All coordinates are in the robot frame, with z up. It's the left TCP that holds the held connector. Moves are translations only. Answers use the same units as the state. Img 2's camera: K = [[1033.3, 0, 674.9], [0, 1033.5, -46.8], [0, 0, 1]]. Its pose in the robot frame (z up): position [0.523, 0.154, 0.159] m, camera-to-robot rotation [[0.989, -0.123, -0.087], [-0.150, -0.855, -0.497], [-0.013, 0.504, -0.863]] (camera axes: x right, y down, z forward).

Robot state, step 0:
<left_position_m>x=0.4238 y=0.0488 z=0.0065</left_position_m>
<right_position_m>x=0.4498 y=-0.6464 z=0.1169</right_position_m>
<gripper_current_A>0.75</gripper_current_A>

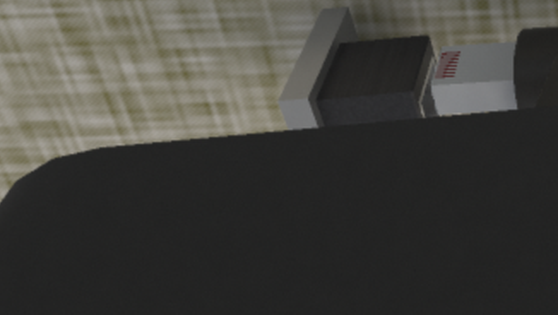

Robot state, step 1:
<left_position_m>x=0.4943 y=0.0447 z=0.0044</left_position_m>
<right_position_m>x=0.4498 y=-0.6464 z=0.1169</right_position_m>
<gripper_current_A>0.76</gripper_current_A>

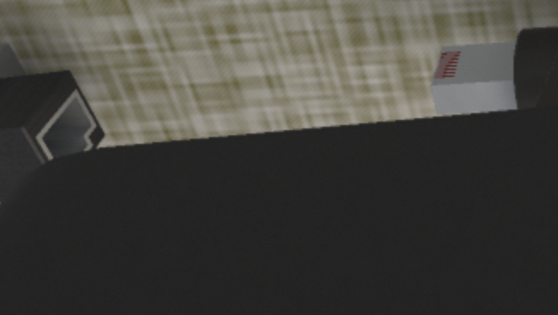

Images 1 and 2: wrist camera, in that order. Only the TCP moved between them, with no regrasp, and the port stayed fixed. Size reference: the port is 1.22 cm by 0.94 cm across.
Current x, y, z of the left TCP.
x=0.4943 y=0.0447 z=0.0044
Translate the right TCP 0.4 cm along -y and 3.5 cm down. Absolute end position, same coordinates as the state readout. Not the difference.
x=0.4498 y=-0.6504 z=0.0819
